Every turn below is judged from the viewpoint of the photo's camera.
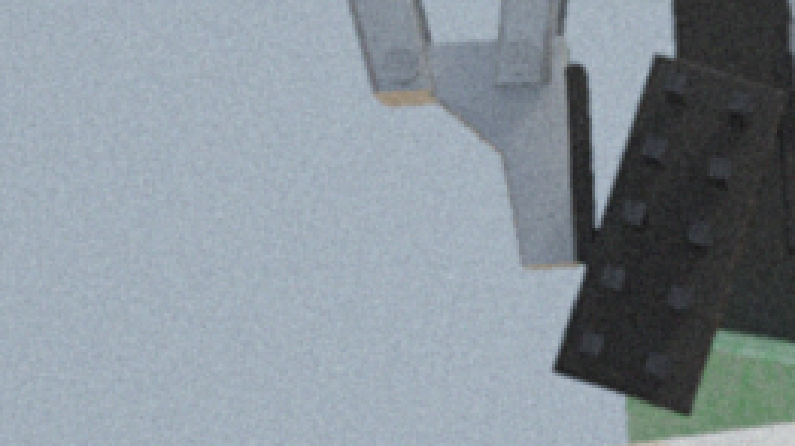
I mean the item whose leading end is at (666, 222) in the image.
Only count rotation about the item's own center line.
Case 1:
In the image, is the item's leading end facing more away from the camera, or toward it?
Toward
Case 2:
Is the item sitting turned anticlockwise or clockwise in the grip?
Clockwise
